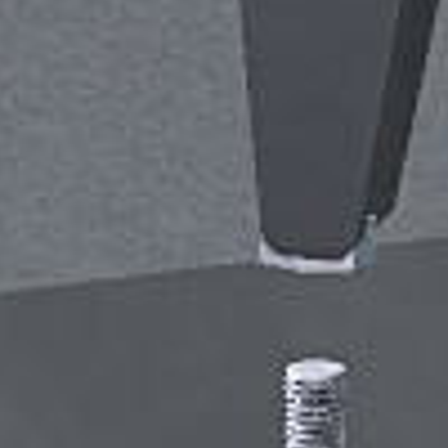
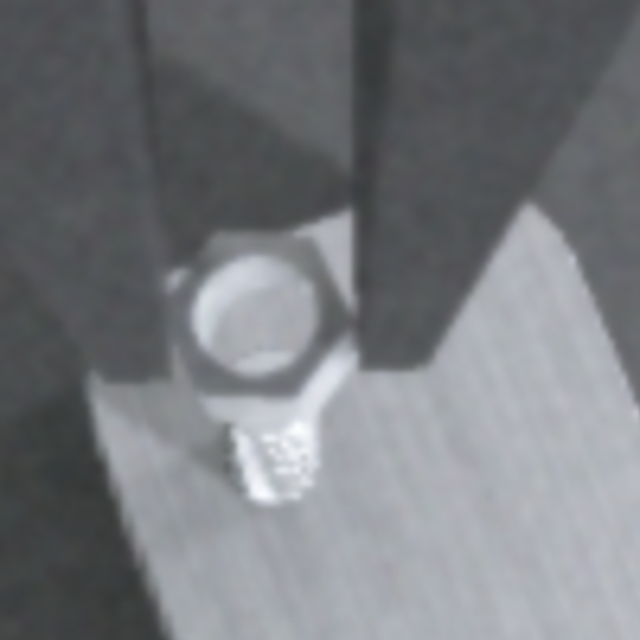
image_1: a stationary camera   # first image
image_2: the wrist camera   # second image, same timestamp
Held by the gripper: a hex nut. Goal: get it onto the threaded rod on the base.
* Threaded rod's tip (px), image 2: (268, 392)
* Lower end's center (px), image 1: (315, 266)
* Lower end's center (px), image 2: (269, 342)
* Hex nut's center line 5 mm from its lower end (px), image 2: (256, 315)
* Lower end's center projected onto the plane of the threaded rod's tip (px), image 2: (272, 394)
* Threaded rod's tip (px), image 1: (316, 367)
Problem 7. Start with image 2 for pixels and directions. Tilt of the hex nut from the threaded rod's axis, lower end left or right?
Right
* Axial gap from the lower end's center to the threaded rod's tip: 10.1 mm
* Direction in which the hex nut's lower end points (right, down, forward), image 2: [0.11, 0.16, 0.98]
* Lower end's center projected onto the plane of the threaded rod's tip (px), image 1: (314, 368)
